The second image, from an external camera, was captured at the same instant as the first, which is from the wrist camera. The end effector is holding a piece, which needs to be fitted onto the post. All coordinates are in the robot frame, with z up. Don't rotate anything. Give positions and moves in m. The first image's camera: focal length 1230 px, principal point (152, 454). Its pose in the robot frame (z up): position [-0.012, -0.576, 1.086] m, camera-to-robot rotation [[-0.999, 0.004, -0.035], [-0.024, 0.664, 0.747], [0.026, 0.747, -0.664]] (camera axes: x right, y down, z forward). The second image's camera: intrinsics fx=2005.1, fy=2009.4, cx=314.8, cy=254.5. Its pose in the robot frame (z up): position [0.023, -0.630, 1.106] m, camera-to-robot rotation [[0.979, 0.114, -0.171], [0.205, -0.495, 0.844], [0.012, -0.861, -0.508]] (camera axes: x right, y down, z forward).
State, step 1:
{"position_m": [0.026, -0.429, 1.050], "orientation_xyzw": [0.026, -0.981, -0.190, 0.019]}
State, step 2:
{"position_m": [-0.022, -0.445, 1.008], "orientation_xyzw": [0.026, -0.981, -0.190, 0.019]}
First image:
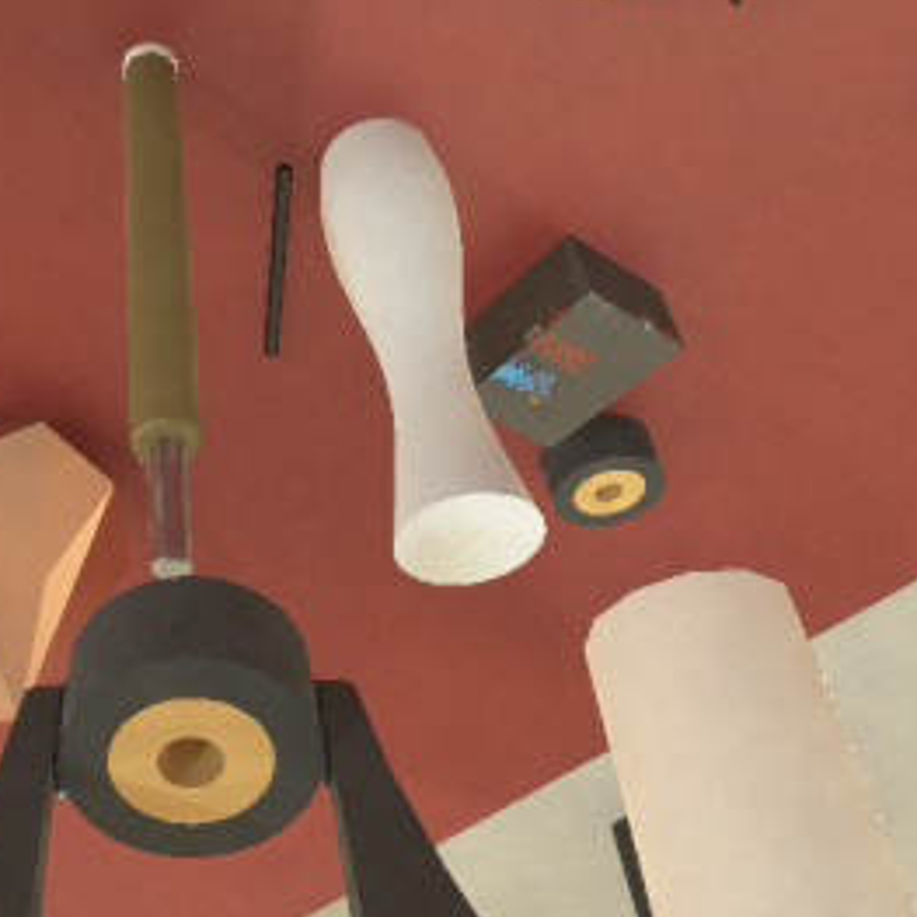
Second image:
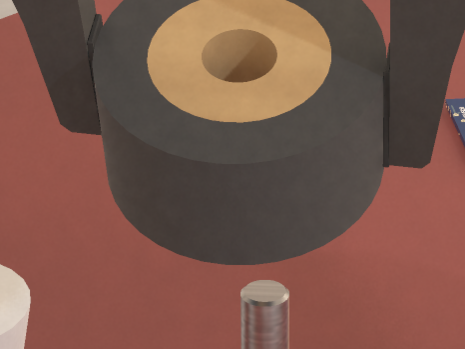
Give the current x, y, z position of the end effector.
[-0.022, -0.445, 1.008]
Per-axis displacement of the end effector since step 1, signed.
[-0.048, -0.016, -0.042]
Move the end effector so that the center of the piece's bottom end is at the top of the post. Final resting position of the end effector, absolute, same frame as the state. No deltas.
[-0.021, -0.441, 0.990]
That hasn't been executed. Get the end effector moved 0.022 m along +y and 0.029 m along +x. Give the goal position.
[0.007, -0.423, 1.008]
